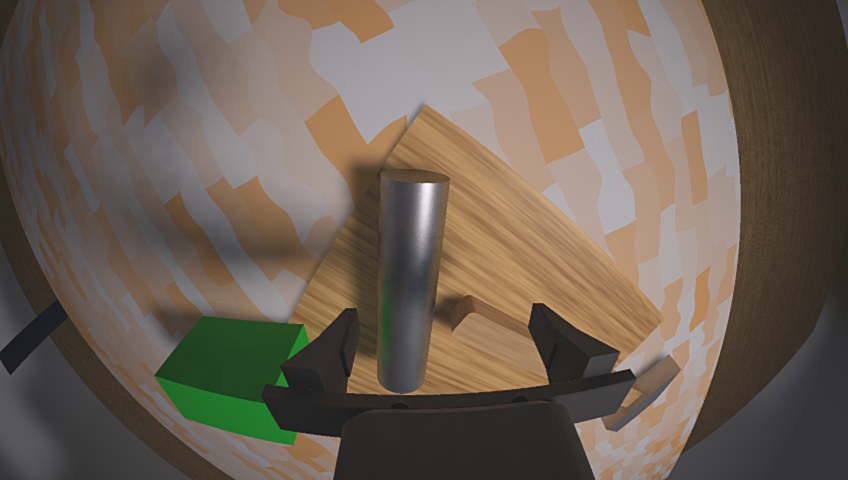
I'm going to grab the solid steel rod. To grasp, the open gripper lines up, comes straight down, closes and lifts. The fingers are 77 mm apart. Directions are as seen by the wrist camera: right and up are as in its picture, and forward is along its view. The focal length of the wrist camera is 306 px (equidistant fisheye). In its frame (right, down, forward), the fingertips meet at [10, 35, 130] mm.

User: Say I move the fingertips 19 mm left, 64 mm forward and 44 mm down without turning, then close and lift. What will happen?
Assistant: It swings in the fingers, since they grip too far from its center of mass.

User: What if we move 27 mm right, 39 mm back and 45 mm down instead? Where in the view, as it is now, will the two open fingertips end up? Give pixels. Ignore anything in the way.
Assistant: [418, 460] and [607, 433]

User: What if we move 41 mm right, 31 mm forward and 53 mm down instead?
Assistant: [445, 392] and [567, 379]

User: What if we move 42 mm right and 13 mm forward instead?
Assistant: [451, 314] and [593, 304]

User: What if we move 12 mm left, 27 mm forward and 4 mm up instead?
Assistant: [346, 298] and [491, 296]

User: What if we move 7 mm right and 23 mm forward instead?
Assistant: [382, 309] and [528, 305]

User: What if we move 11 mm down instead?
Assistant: [360, 343] and [528, 338]

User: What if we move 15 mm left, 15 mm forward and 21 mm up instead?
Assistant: [333, 269] and [491, 267]
